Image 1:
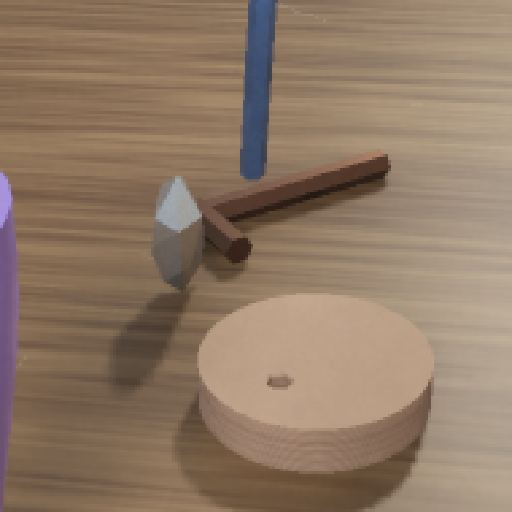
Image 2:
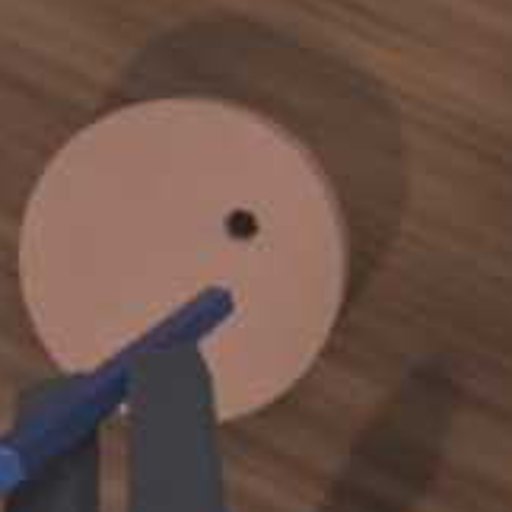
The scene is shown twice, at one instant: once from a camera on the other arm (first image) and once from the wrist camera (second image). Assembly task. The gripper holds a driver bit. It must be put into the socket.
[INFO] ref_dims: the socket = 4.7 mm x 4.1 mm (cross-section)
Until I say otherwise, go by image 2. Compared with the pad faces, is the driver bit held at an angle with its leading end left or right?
right
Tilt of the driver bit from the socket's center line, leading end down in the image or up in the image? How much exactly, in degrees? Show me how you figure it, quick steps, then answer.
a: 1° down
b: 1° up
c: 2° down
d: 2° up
Leading end at [217, 303]
50 mm back along its center line: [69, 417]
If it were straight, that would be at [116, 400]
The difference has a component of 20.2 px down in the image
At about 11.87 px/mm, that's 20.2 / 11.87 = 1.7 mm
Its rear end leans asin(1.7 / 50) = 2° that way, so its leading end points up in the image
=> d
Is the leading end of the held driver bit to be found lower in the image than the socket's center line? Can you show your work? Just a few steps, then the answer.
Leading end at [217, 303], socket at [240, 226]
Gap along the axis ≈ 39.6 mm
Pushed straight in, it lands at [267, 254]
Its miss has a component of 27.7 px down in the image
Scale that way ≈ 7.6 px/mm
Offset = 27.7 / 7.6 = 3.6 mm
=> yes
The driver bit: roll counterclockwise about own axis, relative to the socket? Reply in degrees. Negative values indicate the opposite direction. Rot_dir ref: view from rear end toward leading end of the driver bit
-2
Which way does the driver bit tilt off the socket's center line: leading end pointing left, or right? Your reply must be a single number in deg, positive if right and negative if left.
5
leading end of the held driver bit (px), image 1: [252, 175]
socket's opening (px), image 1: [279, 380]
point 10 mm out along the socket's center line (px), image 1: [279, 334]
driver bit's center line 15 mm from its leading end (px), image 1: [257, 87]
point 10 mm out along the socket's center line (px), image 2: [228, 235]
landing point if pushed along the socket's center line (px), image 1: [254, 373]
